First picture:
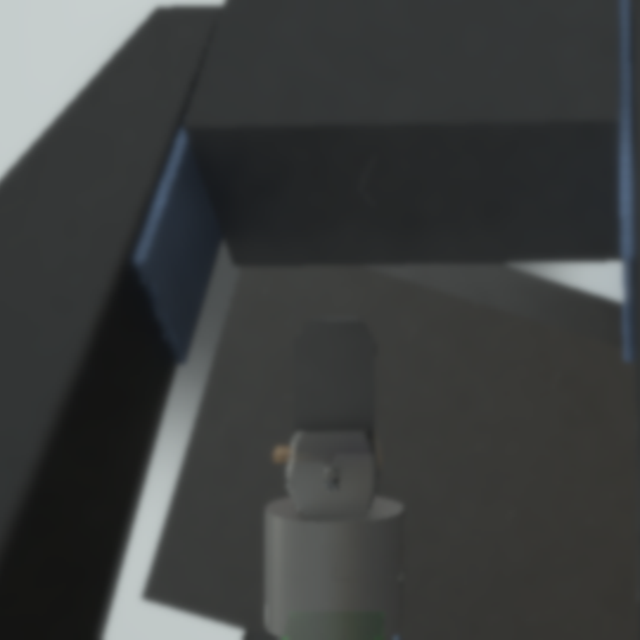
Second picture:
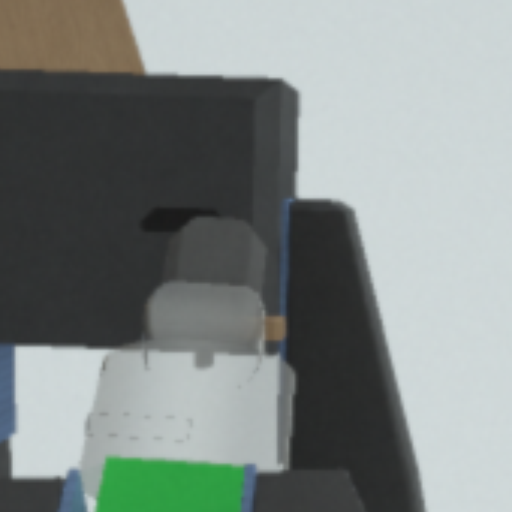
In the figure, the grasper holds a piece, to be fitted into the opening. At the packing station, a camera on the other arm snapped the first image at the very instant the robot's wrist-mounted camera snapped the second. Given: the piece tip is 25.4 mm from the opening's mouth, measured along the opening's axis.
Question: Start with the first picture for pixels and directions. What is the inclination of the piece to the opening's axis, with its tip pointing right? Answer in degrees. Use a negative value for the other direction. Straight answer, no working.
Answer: +14
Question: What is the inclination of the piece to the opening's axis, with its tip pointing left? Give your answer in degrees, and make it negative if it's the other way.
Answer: -14
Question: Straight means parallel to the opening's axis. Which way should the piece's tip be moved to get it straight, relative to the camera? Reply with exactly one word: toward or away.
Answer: toward
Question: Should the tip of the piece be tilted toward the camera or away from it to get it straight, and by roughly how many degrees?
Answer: Toward the camera, 28°
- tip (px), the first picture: [335, 318]
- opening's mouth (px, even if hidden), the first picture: [373, 158]
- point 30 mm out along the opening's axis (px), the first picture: [413, 340]
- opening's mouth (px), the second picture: [184, 220]
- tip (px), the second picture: [220, 223]
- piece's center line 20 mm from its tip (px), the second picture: [201, 349]
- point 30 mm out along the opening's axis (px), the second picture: [123, 217]
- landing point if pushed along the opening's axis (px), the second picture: [257, 224]
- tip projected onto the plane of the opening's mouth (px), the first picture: [290, 161]
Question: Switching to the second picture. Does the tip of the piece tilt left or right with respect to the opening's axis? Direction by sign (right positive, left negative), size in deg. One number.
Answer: -3
